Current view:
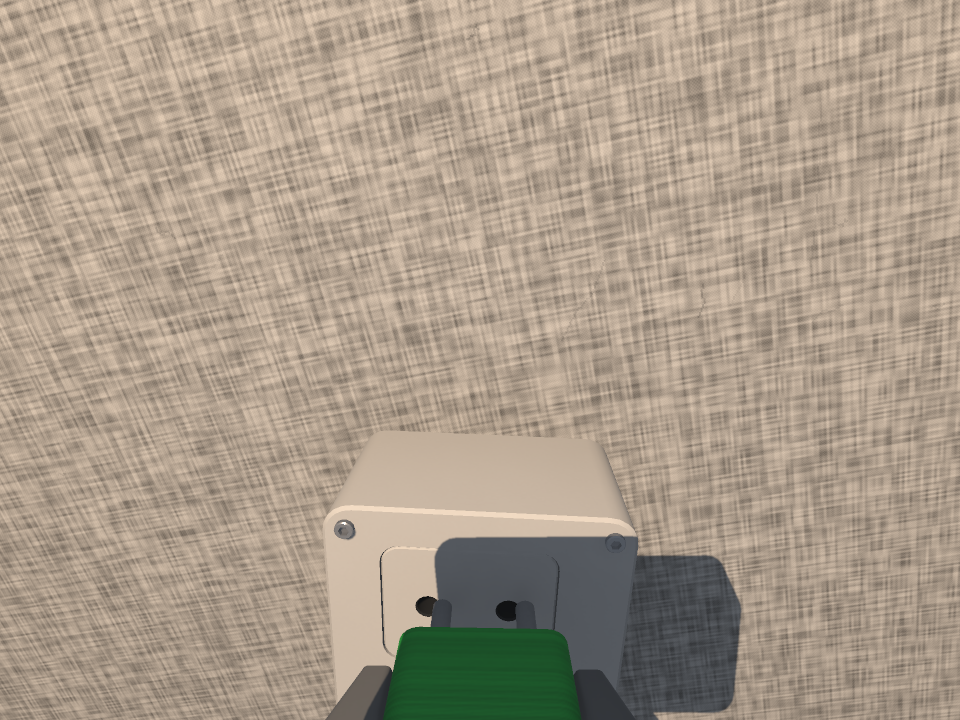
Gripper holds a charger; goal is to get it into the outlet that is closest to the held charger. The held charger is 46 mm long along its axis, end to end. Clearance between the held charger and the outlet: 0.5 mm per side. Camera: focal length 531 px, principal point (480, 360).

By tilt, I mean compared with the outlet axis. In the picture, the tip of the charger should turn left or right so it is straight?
right

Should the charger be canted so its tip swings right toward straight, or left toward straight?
Right

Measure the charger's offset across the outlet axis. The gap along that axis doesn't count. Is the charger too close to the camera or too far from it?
Too close

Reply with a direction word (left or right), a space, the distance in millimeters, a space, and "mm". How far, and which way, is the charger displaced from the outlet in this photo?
right 3.6 mm

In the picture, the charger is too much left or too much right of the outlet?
Too much right

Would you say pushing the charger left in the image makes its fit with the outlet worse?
No

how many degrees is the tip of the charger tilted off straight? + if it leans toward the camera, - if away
-3°

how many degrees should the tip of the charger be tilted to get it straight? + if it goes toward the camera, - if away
+3°

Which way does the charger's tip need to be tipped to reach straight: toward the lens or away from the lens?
Toward the lens, by 3°.
